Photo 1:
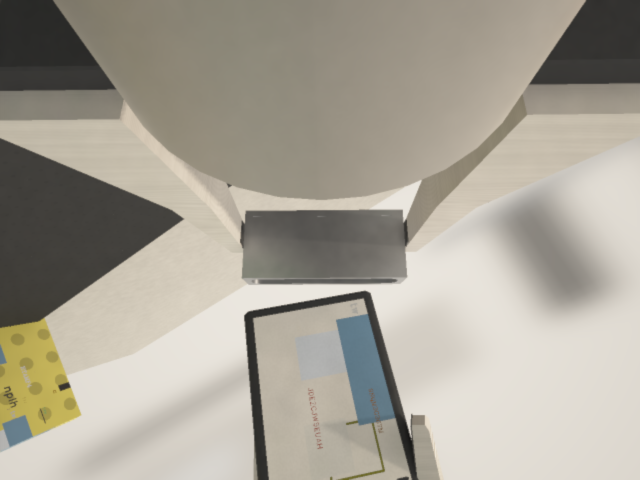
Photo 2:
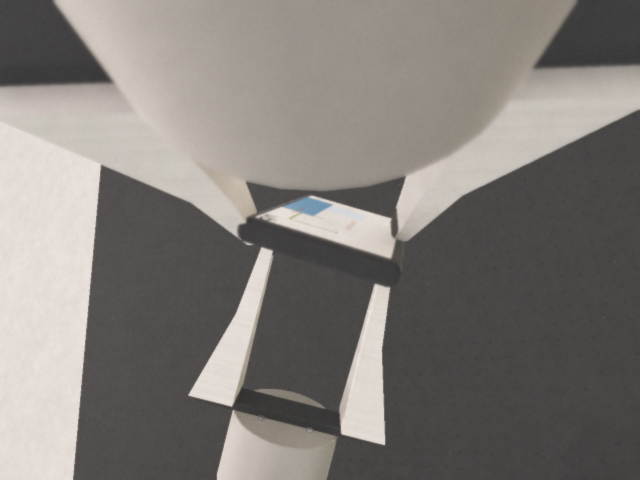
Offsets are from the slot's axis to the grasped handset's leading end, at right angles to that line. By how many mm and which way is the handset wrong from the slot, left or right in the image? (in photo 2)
14.8 mm right
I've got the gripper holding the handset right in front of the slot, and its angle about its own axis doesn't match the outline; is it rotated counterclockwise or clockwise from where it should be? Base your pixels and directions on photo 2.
It's rotated 1.6° clockwise from where it should be.
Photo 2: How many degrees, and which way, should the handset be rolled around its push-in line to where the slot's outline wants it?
1.6° counterclockwise.
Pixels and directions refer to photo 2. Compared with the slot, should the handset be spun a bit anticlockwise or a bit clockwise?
anticlockwise
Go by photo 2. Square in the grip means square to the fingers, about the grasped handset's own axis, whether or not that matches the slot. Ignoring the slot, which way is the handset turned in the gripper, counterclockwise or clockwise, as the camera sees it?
It's turned clockwise in the gripper.
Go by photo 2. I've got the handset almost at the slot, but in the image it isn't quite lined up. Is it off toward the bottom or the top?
top
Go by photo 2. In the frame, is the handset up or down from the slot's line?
It's up from the line in the frame.
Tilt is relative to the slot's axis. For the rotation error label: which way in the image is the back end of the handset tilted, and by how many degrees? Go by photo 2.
Left, 14.1°
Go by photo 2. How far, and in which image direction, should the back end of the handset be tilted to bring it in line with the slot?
14.1° to the right
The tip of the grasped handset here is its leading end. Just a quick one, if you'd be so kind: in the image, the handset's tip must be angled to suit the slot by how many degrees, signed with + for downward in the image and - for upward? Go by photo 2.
+12.3°
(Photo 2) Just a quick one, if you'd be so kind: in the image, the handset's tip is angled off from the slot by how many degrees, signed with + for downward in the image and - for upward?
-12.3°
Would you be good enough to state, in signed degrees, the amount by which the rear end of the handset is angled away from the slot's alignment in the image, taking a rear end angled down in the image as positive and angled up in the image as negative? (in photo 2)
+12.3°
